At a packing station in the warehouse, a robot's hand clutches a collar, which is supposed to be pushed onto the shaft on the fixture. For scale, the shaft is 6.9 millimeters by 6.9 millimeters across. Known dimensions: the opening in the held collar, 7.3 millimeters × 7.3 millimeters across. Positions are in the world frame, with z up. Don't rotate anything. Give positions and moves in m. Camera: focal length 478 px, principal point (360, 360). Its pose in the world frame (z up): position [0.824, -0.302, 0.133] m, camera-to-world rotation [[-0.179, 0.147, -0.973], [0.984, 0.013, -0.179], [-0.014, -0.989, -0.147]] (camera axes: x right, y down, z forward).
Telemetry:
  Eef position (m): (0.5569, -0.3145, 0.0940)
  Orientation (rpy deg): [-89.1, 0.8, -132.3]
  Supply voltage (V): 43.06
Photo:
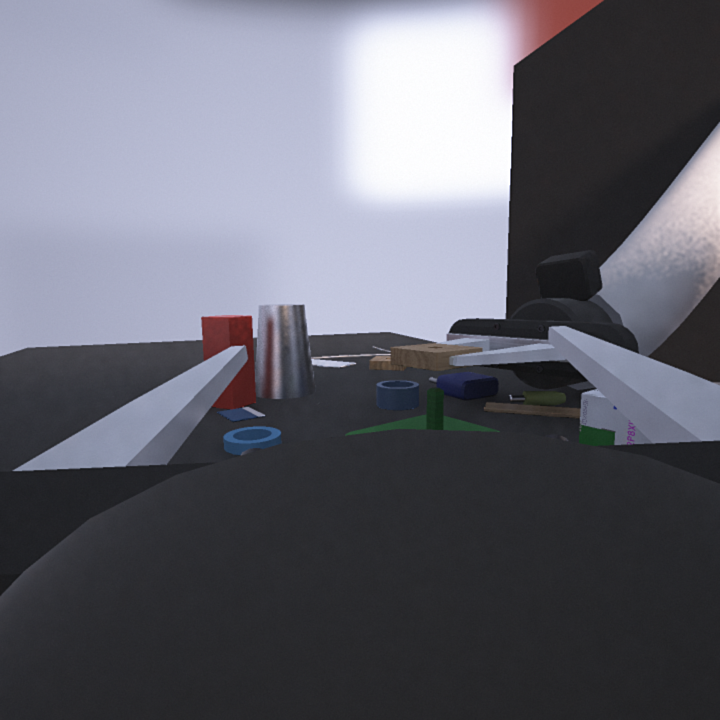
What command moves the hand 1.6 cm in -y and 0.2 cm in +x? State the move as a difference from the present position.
(0.0020, -0.0160, 0.0000)
